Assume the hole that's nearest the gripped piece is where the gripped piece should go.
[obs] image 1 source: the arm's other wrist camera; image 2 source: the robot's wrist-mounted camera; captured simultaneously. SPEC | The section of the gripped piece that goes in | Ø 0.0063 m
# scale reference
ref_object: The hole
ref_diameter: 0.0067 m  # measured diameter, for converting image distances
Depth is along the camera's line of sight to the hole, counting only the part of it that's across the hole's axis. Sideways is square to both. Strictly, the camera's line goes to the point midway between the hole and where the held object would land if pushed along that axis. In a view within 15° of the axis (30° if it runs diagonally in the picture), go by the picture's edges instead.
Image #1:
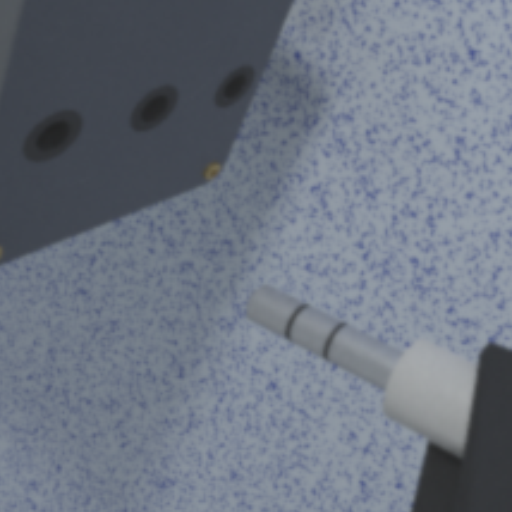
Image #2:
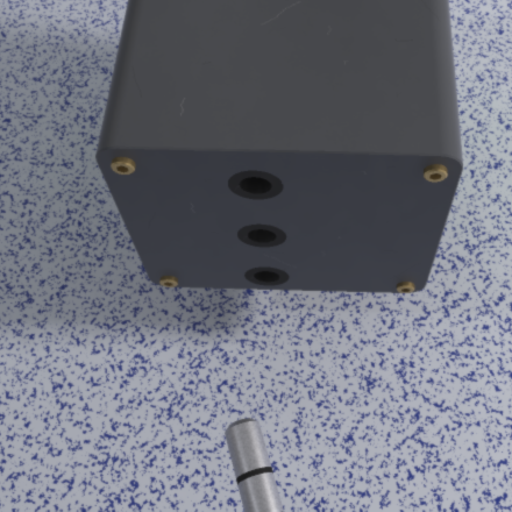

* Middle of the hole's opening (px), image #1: (53, 136)
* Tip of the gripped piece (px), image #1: (255, 300)
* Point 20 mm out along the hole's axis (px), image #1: (128, 206)
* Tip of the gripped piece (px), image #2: (240, 423)
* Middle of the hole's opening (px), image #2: (255, 185)
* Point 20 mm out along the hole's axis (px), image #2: (248, 274)
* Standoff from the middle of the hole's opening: 47.2 mm
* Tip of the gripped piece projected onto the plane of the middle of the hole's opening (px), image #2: (257, 194)
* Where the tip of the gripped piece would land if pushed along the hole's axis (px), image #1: (71, 130)
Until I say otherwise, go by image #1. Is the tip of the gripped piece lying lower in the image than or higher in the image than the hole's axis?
Higher
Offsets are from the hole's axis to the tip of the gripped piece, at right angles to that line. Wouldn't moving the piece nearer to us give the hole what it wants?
Yes
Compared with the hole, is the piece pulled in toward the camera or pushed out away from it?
Pushed out
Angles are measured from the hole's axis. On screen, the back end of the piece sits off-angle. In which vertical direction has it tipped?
Up
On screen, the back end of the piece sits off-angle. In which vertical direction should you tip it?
Down
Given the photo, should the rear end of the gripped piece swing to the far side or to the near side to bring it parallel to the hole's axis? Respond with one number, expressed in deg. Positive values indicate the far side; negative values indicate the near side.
15
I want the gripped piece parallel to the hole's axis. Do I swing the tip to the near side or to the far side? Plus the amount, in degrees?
15° to the near side
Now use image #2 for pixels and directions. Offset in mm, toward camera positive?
-3.6 mm
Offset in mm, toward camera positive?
-3.6 mm
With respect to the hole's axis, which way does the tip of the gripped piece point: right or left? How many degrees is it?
19° left
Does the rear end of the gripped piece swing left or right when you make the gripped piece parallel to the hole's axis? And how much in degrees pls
19° left
